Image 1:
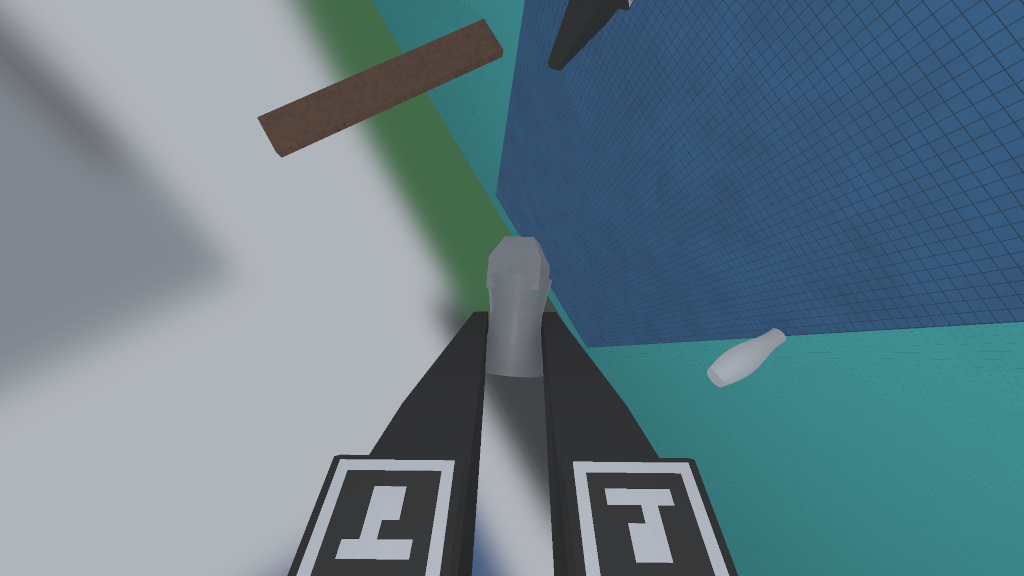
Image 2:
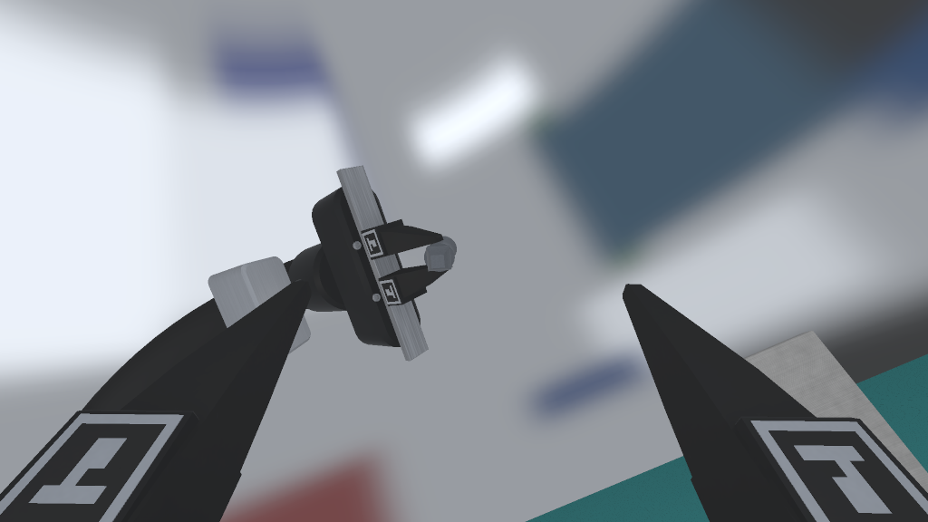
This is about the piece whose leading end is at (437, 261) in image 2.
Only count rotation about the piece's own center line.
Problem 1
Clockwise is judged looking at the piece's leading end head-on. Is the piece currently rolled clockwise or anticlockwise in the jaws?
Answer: clockwise
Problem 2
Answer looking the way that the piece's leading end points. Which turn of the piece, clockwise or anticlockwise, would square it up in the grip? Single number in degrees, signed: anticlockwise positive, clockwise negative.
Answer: -14
